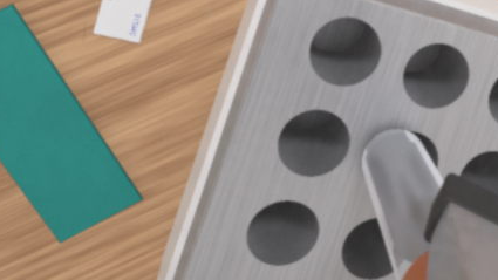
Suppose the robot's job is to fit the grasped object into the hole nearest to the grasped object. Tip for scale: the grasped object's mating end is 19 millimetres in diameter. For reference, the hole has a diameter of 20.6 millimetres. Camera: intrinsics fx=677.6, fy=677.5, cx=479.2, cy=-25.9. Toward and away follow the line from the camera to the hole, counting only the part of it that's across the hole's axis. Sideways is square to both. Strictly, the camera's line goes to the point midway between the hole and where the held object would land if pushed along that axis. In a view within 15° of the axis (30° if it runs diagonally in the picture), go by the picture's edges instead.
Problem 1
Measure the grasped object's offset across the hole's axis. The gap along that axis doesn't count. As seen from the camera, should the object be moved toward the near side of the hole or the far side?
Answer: far

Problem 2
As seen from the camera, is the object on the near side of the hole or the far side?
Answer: near

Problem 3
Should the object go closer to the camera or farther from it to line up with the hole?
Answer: Farther

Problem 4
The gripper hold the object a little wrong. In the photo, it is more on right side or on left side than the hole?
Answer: Left side

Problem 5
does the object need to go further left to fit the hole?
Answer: no

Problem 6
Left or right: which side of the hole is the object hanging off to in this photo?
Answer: left

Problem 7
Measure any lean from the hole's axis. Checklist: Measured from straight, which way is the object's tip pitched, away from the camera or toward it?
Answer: The tip is pitched 3° away from the camera.

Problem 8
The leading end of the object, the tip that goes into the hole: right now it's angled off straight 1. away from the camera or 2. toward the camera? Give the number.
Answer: 1
